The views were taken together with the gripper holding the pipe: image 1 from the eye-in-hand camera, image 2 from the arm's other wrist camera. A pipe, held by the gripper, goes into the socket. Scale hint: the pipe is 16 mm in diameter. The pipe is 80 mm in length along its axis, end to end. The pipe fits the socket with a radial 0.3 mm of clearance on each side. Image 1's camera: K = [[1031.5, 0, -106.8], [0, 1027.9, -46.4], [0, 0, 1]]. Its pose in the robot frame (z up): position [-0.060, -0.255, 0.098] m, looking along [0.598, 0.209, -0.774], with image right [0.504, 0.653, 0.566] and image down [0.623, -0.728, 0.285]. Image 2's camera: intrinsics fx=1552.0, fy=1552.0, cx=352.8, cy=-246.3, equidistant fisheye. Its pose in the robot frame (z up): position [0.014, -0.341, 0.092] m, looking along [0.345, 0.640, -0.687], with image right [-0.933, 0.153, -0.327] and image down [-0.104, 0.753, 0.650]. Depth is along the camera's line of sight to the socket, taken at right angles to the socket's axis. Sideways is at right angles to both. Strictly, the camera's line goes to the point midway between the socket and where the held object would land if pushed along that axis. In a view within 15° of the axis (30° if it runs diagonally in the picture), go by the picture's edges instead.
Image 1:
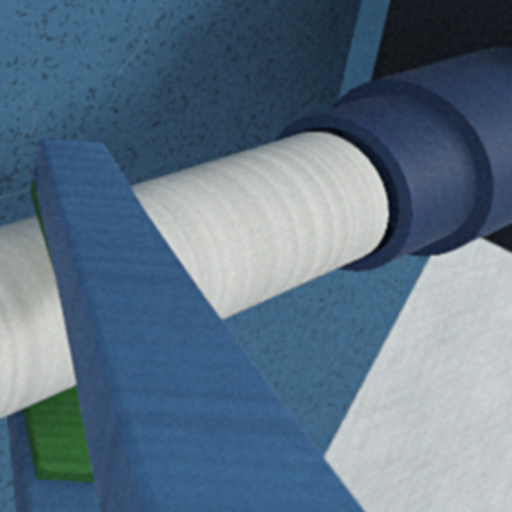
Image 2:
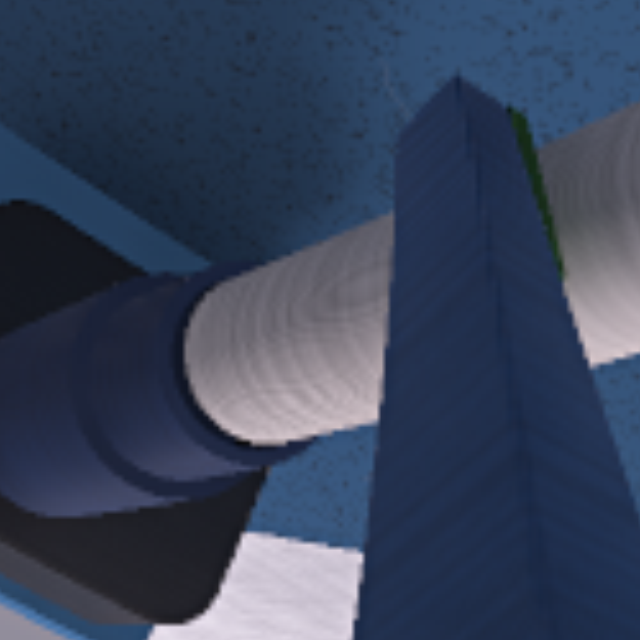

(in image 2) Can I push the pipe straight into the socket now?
Yes. It's lined up and straight, so slide it straight in.
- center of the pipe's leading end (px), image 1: [325, 195]
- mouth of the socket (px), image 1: [335, 192]
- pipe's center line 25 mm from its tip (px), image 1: [194, 244]
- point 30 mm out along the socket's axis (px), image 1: [177, 252]
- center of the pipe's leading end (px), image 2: [262, 359]
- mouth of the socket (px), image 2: [251, 362]
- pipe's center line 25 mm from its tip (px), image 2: [420, 308]
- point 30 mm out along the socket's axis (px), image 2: [441, 300]
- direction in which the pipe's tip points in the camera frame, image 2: [-0.54, 0.47, 0.70]
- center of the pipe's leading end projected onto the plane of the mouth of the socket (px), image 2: [251, 362]
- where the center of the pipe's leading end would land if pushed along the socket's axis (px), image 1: [335, 192]
